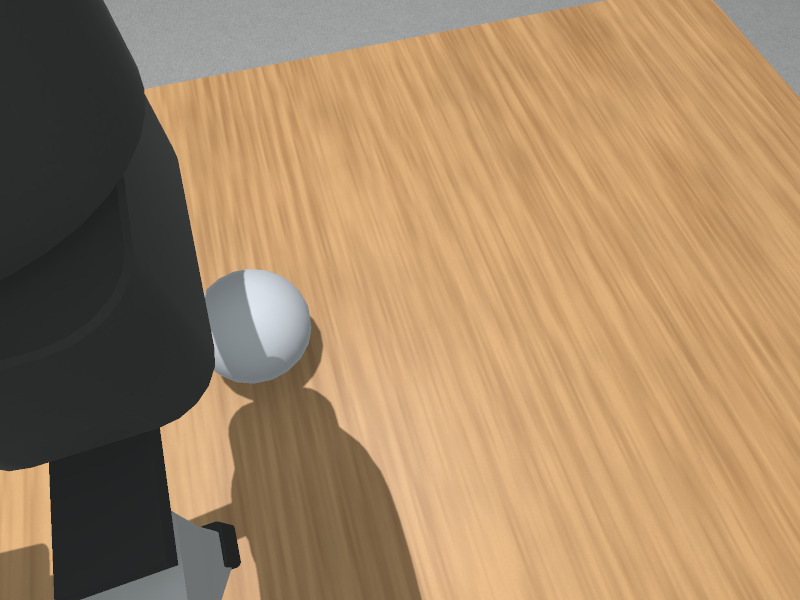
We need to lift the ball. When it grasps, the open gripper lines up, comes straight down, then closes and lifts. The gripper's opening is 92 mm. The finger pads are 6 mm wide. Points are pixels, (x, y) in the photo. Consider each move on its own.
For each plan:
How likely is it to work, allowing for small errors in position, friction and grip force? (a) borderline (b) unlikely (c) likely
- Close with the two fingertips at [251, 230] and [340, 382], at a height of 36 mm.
b
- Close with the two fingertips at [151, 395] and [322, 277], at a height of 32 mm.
c
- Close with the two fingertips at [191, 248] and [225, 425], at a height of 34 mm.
b
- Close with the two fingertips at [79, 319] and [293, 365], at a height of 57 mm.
b
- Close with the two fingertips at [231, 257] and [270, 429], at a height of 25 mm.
c
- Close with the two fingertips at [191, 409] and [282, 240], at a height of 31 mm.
c
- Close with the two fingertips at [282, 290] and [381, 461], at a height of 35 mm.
b
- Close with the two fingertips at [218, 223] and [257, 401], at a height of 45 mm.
b
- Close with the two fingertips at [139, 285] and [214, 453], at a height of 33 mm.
b
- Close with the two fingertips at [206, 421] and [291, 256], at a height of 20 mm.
c
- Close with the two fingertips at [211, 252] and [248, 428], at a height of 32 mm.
a
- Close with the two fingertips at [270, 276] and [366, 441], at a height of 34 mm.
b
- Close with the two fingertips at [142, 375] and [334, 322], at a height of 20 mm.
c
